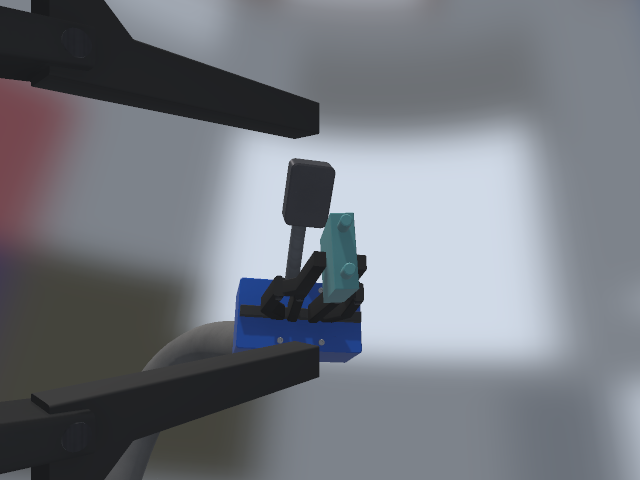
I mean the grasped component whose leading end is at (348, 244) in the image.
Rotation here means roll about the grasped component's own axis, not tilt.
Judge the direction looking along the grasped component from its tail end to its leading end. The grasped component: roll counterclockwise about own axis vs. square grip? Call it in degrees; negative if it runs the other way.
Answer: -5

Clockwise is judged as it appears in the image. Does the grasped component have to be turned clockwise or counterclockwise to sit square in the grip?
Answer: clockwise

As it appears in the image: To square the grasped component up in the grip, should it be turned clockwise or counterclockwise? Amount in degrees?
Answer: 5° clockwise

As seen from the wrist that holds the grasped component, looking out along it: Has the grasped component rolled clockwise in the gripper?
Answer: yes
